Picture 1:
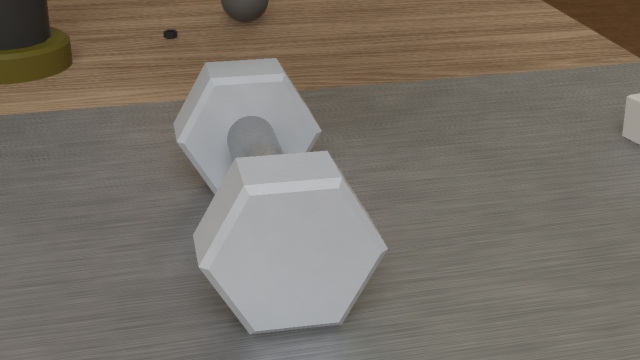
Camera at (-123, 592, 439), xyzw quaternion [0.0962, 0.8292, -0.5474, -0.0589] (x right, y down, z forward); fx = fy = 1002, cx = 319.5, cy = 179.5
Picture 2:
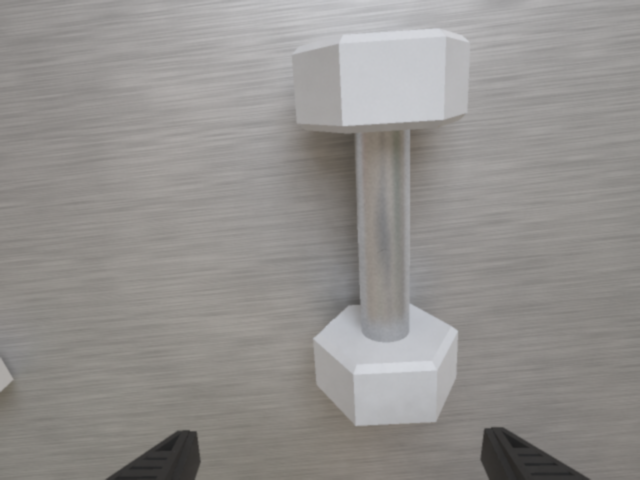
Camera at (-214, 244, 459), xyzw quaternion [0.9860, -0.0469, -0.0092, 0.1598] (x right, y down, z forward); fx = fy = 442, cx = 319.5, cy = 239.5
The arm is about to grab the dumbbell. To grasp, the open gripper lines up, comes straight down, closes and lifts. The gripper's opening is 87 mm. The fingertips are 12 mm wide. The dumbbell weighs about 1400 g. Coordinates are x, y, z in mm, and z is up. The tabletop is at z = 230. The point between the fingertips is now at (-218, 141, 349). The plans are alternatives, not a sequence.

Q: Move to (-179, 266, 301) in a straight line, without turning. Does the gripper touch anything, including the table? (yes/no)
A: no

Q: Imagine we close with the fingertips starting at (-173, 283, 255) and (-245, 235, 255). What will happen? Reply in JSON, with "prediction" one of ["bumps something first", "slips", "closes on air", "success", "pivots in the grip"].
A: {"prediction": "slips"}

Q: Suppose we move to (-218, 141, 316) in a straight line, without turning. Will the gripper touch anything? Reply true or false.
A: false

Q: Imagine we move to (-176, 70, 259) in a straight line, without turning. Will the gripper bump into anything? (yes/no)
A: no
